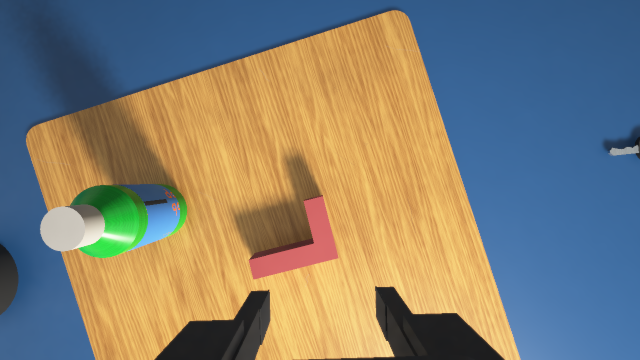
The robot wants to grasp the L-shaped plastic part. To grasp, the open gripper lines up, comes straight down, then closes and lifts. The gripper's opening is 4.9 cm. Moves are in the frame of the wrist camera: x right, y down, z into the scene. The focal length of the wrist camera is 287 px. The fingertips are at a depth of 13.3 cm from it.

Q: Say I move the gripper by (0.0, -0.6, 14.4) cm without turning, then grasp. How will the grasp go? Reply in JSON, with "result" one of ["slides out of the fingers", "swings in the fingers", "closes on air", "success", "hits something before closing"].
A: {"result": "success"}

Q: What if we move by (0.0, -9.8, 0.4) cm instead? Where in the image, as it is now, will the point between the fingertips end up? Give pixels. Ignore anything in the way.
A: (322, 95)

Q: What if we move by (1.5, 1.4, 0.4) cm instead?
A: (355, 330)
